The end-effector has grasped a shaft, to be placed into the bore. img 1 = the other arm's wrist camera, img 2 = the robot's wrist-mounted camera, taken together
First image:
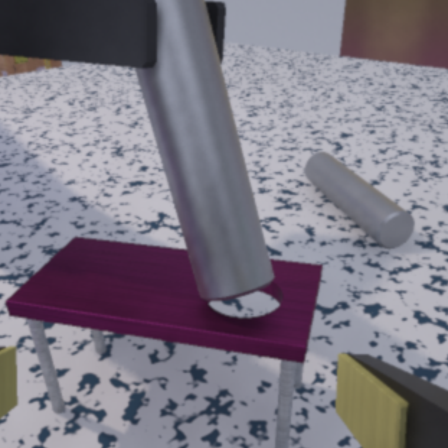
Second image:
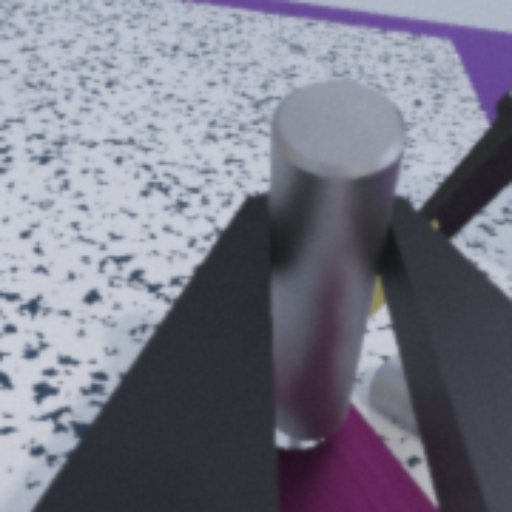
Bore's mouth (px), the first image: (244, 294)
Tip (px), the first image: (238, 290)
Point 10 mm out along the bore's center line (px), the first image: (244, 269)
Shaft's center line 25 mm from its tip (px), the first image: (218, 216)
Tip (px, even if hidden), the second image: (306, 403)
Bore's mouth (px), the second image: (288, 416)
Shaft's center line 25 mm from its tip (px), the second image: (311, 363)
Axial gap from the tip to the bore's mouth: 4.9 mm
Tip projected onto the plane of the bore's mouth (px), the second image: (304, 415)
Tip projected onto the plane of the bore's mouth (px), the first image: (238, 302)
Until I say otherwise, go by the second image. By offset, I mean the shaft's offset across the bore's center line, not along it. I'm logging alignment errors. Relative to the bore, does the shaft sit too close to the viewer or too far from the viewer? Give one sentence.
It sits too far from the viewer.
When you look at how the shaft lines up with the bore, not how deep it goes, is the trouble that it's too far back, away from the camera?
Yes
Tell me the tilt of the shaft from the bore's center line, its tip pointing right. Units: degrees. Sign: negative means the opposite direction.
2
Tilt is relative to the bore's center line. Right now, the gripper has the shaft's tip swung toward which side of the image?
Right
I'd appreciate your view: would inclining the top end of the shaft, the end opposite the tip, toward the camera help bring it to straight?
No
